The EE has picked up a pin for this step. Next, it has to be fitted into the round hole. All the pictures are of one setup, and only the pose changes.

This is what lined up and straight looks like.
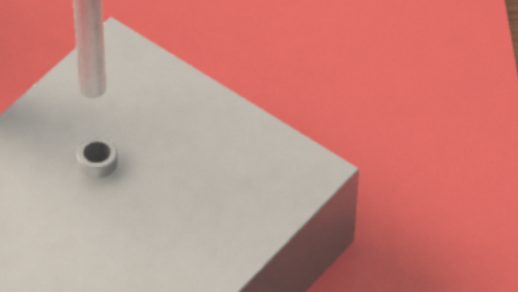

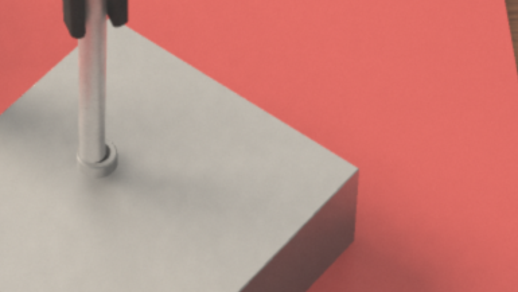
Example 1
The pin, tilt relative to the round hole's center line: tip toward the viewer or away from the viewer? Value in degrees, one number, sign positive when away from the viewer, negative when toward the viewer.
2
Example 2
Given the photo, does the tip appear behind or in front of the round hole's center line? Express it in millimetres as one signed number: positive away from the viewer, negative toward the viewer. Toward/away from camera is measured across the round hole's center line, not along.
-3.2
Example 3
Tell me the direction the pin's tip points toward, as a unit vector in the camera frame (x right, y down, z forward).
[-0.08, 0.64, 0.77]

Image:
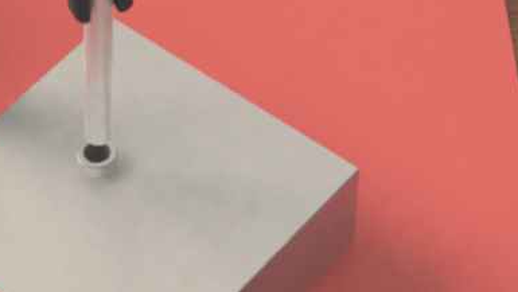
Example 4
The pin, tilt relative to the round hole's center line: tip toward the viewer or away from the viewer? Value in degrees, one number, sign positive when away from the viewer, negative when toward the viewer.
4
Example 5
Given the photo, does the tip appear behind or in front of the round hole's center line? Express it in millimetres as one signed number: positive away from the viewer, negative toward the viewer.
-3.5
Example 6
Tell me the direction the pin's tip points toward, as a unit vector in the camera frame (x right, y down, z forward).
[-0.08, 0.61, 0.79]

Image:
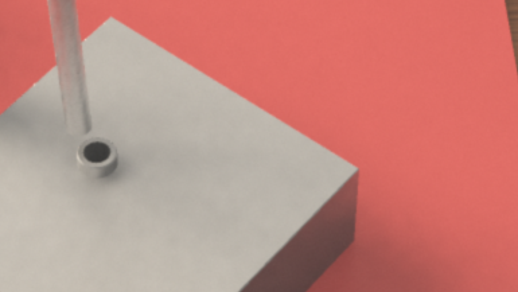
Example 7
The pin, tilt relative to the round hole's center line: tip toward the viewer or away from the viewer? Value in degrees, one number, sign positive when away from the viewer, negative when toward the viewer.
-5
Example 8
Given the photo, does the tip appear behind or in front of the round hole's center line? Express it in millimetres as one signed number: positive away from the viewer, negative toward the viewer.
5.5
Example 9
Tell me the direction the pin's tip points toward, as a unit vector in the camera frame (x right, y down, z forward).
[0.02, 0.72, 0.70]
